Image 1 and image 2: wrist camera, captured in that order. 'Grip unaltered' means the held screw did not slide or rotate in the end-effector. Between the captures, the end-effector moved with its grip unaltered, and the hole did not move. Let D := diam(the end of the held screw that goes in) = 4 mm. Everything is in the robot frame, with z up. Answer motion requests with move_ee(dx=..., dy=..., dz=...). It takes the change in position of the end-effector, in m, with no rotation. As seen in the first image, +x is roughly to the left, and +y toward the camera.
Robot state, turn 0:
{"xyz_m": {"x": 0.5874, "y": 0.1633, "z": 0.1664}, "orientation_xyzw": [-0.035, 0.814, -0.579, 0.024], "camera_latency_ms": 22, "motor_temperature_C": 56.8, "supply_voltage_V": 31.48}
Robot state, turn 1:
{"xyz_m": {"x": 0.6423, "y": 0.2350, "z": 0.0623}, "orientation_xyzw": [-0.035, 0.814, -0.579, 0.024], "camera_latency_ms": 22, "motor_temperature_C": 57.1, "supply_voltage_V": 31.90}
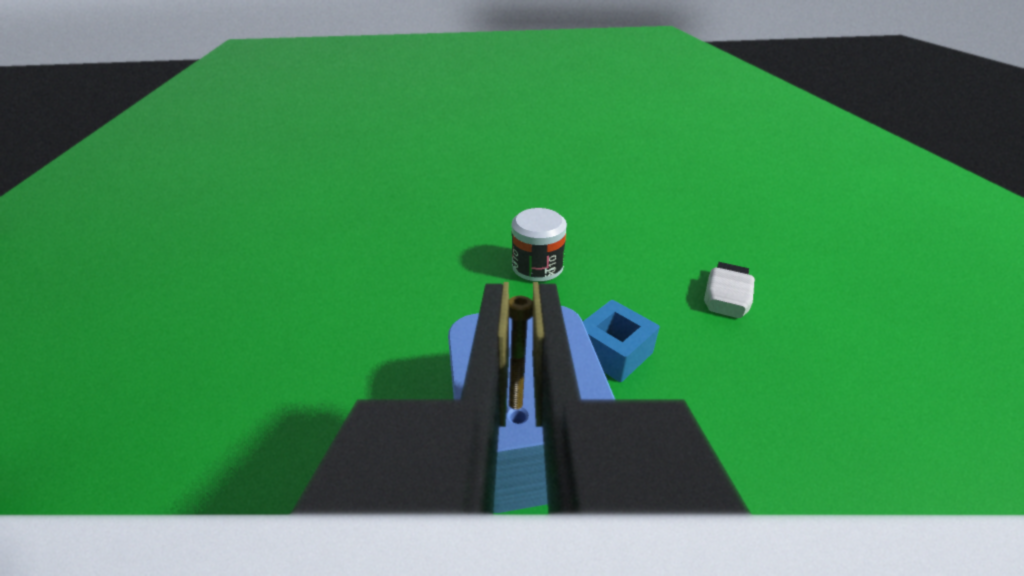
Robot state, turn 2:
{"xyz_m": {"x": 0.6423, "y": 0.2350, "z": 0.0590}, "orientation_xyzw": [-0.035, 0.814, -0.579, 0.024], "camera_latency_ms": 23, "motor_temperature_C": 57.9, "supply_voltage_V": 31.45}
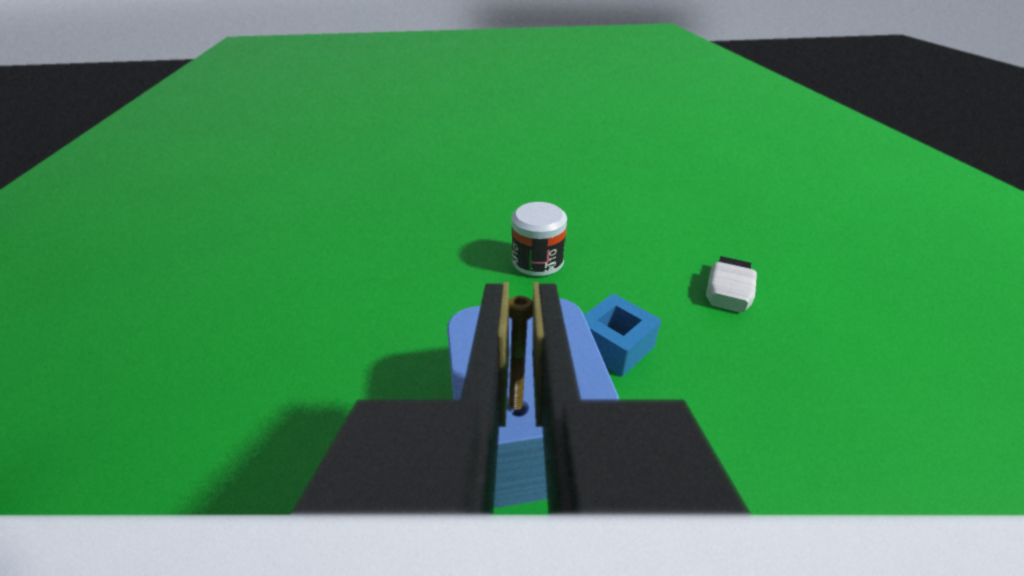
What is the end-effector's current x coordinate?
0.6423
